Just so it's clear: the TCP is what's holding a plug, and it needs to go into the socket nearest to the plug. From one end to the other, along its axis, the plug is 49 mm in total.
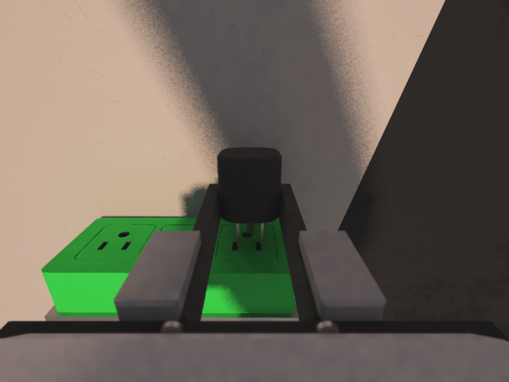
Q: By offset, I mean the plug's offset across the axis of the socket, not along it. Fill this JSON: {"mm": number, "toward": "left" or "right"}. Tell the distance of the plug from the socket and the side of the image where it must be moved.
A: {"mm": 1.9, "toward": "left"}
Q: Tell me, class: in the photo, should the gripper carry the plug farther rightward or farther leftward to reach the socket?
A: It should carry it farther leftward.
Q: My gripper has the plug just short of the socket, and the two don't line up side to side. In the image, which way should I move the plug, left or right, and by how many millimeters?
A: Left, 1.9 mm
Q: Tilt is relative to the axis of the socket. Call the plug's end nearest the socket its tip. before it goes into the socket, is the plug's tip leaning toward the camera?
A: yes
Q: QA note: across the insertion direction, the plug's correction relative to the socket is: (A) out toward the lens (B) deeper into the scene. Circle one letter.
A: A
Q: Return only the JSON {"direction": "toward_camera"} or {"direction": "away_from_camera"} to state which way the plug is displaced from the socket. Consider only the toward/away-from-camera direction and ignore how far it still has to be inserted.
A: {"direction": "away_from_camera"}
